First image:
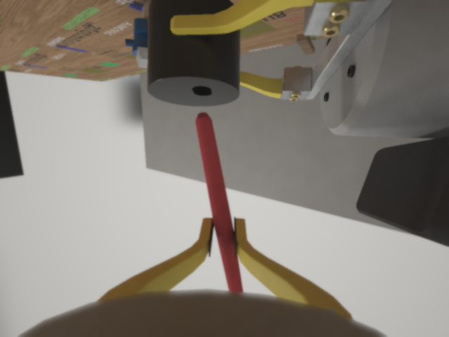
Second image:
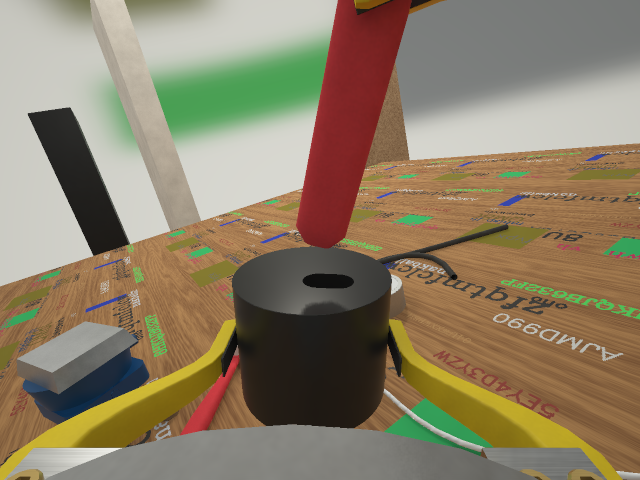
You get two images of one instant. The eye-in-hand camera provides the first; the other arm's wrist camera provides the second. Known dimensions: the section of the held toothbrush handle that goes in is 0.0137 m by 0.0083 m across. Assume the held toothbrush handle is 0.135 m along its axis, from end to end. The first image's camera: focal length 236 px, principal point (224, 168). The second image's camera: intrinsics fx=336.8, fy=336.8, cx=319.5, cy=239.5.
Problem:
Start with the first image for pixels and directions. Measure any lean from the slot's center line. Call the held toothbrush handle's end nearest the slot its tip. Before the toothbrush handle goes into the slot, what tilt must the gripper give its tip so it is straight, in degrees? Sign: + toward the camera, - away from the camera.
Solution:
+15°
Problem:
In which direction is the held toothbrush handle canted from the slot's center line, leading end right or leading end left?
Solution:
Left
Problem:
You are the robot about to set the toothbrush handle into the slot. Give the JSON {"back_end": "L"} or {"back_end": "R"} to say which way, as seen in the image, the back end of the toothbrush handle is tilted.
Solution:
{"back_end": "R"}
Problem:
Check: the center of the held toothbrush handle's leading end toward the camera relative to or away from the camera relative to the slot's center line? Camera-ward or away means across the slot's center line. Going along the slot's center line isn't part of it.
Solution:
Away
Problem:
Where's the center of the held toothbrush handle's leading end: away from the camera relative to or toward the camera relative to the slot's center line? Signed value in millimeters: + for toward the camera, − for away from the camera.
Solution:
-3
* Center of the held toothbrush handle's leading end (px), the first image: (202, 116)
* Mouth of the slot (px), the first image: (202, 91)
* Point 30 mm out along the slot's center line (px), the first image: (201, 151)
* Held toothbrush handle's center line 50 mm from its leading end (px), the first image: (221, 213)
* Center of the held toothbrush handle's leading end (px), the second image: (318, 241)
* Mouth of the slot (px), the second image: (328, 280)
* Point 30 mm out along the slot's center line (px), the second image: (328, 174)
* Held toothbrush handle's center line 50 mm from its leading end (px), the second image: (367, 32)
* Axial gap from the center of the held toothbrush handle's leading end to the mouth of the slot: 12 mm
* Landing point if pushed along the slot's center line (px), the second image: (318, 280)
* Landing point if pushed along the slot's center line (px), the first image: (203, 93)
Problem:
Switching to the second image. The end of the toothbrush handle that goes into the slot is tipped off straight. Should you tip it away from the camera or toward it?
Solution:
toward
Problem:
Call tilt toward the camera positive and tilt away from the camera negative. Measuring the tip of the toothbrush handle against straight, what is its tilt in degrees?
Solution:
-14°
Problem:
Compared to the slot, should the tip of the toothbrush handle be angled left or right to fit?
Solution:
Right.
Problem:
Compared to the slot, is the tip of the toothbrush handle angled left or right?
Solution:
Left.
